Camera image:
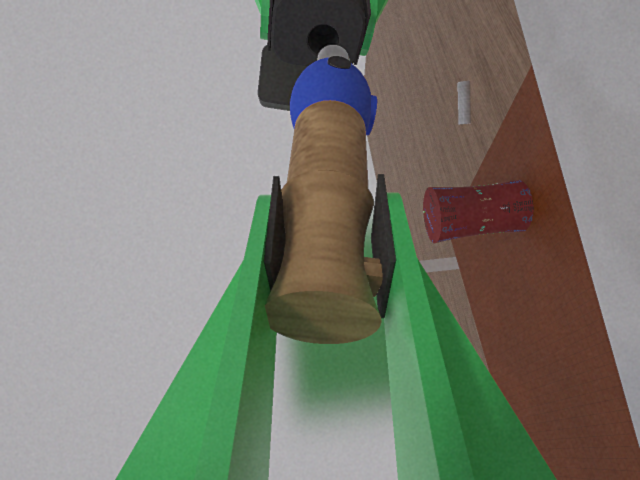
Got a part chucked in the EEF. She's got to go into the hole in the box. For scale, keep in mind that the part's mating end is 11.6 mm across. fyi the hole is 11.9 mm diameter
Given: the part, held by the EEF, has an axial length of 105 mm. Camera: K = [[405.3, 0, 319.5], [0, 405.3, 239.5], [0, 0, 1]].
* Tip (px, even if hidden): [333, 60]
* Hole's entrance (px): [323, 41]
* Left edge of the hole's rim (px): [307, 41]
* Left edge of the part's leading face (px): [317, 60]
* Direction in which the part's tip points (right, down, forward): [0.04, -0.76, 0.65]
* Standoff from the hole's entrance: 14 mm
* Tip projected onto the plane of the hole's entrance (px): [332, 40]
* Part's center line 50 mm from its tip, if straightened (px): [336, 153]
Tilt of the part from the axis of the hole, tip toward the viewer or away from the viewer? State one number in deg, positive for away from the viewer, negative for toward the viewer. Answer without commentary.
4
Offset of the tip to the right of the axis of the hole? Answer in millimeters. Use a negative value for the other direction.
3
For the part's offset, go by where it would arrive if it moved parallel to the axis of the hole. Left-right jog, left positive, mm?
3 mm
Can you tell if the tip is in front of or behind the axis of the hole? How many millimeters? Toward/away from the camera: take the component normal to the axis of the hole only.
0 mm
